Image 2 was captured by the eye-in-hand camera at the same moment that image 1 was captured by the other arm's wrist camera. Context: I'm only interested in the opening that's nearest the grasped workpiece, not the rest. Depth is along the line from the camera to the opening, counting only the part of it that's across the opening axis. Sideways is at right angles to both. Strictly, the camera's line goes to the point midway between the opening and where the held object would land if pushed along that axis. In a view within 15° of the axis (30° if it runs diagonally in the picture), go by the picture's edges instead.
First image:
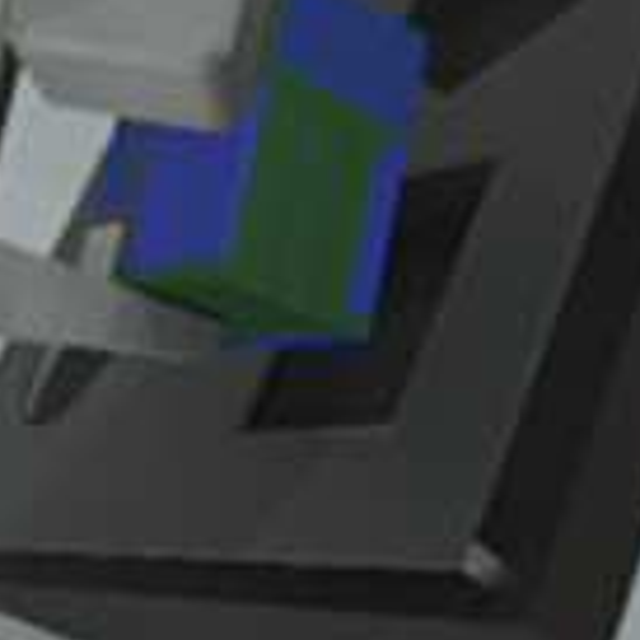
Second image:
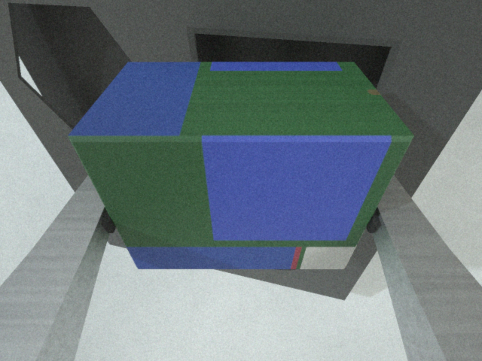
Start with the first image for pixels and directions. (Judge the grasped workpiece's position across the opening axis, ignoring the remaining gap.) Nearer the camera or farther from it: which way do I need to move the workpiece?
Nearer the camera.
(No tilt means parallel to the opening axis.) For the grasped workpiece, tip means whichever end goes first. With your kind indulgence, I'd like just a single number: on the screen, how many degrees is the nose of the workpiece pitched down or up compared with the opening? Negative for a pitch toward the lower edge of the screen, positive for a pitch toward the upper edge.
+12°
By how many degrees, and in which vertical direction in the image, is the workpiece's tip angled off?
12° up
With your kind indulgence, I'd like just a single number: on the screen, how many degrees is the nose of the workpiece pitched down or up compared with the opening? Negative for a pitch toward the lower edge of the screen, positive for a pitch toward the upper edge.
+12°
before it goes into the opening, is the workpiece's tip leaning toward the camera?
no
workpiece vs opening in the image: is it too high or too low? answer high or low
high
